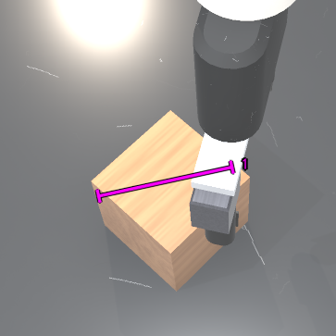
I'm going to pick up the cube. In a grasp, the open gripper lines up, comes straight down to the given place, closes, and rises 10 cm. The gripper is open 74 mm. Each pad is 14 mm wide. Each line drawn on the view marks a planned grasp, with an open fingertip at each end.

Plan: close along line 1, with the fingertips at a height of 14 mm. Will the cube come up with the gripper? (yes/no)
no
